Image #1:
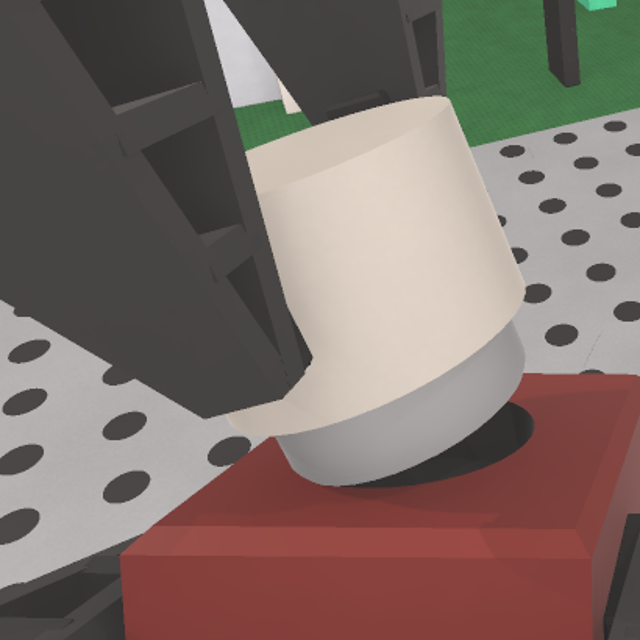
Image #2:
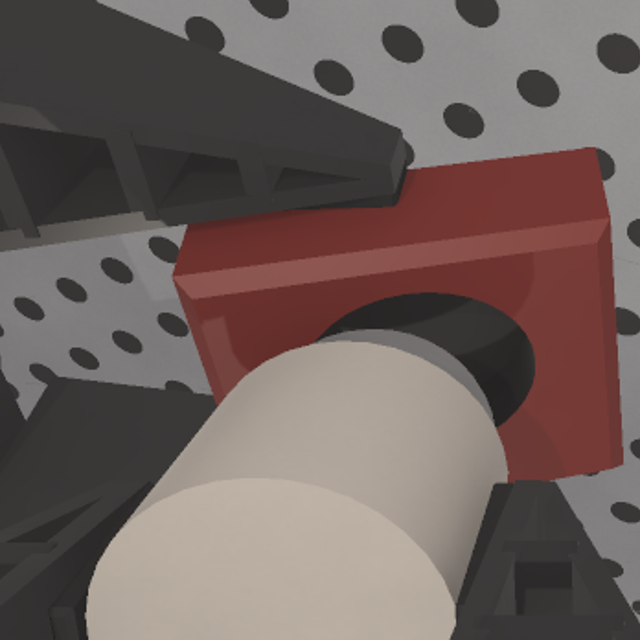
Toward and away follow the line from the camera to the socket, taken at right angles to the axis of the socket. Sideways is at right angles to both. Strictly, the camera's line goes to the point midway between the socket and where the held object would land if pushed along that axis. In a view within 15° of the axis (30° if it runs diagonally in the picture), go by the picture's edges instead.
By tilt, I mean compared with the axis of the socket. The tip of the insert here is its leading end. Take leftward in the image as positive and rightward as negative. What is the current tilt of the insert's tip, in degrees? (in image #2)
-15°
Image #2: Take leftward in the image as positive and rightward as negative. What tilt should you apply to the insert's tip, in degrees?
15°
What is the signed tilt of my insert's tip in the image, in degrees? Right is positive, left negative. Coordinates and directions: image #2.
15°
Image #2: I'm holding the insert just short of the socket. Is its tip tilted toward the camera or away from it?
Away from the camera.
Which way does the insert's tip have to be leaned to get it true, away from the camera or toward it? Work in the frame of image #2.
Toward
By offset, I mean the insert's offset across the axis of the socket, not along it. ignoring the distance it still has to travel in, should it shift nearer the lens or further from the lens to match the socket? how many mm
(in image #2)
nearer the lens, 2.3 mm
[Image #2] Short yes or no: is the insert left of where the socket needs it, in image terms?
Yes
